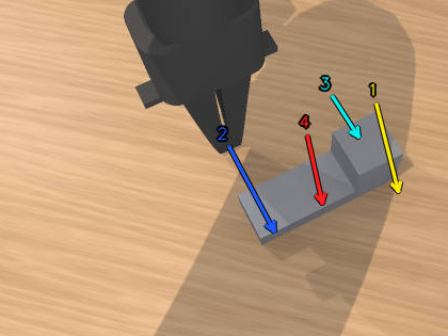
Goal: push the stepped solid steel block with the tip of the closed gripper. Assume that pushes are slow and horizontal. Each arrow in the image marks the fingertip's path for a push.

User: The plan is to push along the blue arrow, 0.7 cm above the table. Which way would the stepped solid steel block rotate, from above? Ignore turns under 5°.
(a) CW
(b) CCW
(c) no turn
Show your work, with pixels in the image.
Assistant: The push goes from [229, 146] to [274, 231].
In the image, it goes mostly down.
The center of mass is at [335, 174]. Projected to the push's height, it's at [334, 179].
The push's line passes left of the center of mass.
Pushing down, left of the center of mass, turns it counterclockwise.
Answer: b
